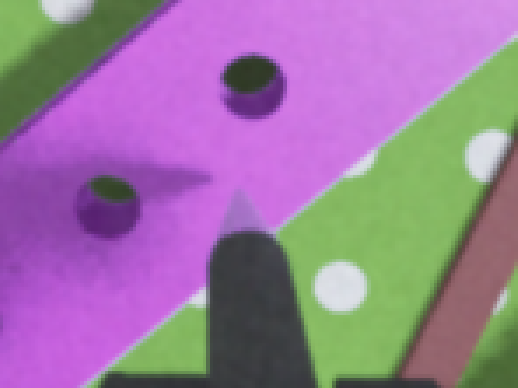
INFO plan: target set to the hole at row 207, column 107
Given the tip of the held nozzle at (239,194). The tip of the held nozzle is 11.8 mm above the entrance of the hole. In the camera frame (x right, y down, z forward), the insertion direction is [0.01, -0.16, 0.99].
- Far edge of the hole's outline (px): (105,240)
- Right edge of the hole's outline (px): (141,210)
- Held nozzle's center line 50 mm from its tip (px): (252,305)
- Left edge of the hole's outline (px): (73,205)
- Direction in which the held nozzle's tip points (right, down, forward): [0.01, -0.12, 0.99]
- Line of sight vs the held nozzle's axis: 15°
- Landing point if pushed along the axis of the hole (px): (237,173)
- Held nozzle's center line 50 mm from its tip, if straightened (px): (253,319)
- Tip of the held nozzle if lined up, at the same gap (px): (101,230)

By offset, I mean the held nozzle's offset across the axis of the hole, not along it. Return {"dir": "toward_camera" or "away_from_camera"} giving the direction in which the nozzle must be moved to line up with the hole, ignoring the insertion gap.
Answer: {"dir": "away_from_camera"}

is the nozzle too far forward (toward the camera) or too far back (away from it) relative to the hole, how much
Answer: too far forward, 7.7 mm

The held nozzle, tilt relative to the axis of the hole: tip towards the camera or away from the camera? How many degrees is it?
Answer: Away, 2°

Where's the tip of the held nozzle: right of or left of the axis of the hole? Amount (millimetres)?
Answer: Right, 20.9 mm

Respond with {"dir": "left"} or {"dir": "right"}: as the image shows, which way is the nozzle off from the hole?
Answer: {"dir": "right"}
